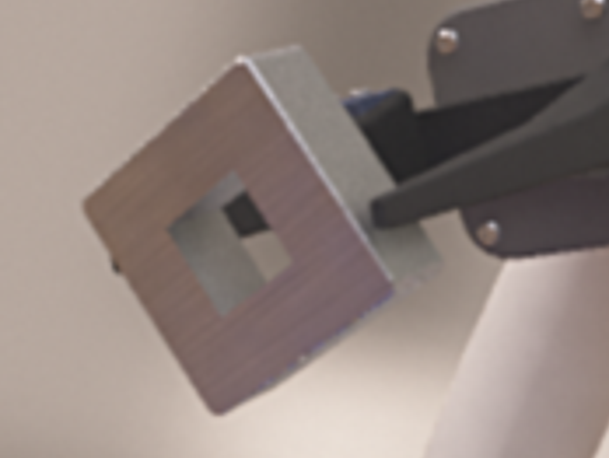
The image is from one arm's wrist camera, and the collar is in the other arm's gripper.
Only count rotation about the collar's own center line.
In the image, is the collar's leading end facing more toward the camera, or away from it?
toward
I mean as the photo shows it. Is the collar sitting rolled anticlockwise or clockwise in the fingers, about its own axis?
anticlockwise
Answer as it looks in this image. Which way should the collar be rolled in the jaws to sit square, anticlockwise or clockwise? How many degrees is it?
24° clockwise
